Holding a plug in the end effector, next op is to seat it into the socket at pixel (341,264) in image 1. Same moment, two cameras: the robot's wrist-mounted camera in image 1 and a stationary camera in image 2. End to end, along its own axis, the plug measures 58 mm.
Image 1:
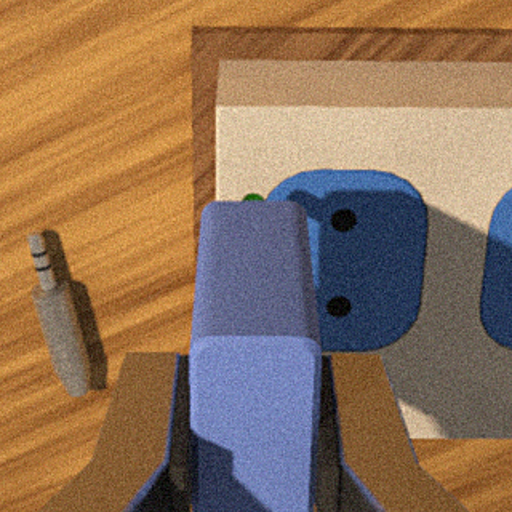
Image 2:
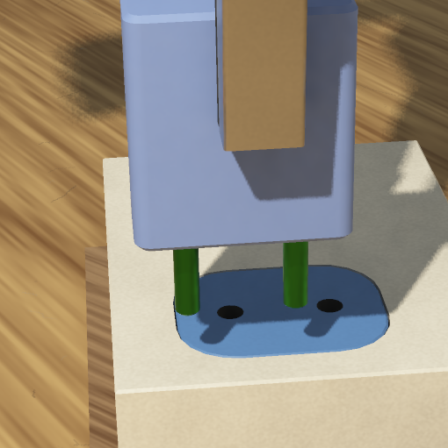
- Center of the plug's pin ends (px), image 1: (252, 250)
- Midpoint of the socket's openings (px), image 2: (280, 308)
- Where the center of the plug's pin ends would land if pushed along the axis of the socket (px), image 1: (252, 222)
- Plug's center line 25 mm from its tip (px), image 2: (239, 179)
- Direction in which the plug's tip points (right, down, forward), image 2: [0.02, 0.89, 0.46]

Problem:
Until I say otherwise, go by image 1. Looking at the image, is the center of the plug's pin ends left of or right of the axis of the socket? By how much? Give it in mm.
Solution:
Left, 16.1 mm

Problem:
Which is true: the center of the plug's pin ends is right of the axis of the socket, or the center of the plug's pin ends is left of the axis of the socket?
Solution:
Left

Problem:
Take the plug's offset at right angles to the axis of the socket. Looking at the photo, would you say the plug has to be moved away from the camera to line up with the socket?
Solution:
Yes

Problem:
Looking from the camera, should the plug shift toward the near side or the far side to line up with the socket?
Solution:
Far side
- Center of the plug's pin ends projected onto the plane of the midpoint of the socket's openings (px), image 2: (242, 361)
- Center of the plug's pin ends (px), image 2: (241, 307)
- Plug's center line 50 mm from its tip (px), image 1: (253, 422)
